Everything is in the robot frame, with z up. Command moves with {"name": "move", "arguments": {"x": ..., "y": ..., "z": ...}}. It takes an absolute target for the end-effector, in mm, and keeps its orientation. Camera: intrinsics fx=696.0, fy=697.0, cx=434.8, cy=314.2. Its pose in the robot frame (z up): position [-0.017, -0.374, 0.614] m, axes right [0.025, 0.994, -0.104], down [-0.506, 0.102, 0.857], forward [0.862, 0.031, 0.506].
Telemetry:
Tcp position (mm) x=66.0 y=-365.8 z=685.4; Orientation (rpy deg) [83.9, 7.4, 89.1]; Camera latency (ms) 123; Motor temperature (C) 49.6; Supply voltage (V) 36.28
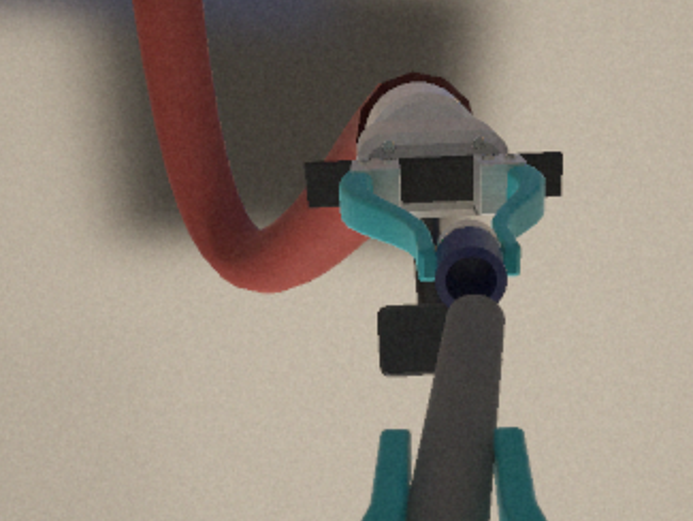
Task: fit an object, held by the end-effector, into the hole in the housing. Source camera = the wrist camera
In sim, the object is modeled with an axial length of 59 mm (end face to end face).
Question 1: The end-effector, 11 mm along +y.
{"name": "move", "arguments": {"x": 66.0, "y": -354.8, "z": 685.4}}
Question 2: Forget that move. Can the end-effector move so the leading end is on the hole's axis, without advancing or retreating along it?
{"name": "move", "arguments": {"x": 65.8, "y": -365.7, "z": 686.9}}
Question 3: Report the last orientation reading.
[83.9, 7.4, 89.1]
